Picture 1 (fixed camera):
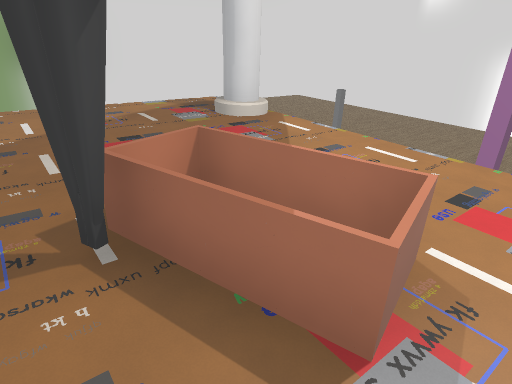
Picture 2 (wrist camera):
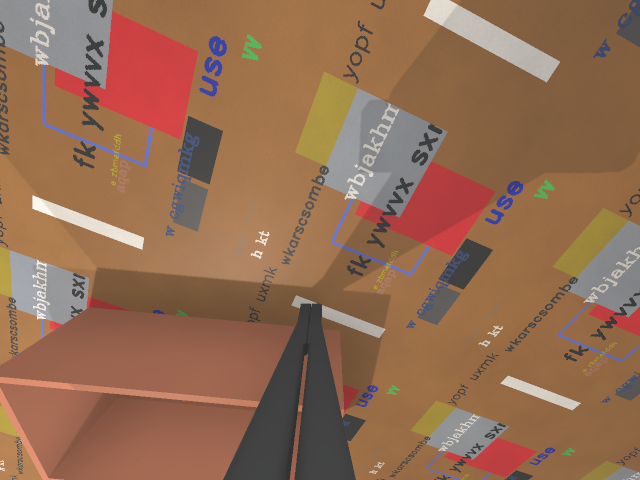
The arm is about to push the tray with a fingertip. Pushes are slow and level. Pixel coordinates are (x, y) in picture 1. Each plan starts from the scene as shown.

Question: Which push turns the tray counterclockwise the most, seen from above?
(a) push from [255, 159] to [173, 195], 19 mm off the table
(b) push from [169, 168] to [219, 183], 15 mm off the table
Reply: (a)

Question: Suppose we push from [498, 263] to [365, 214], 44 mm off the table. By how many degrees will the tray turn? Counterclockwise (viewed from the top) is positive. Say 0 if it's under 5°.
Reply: 0
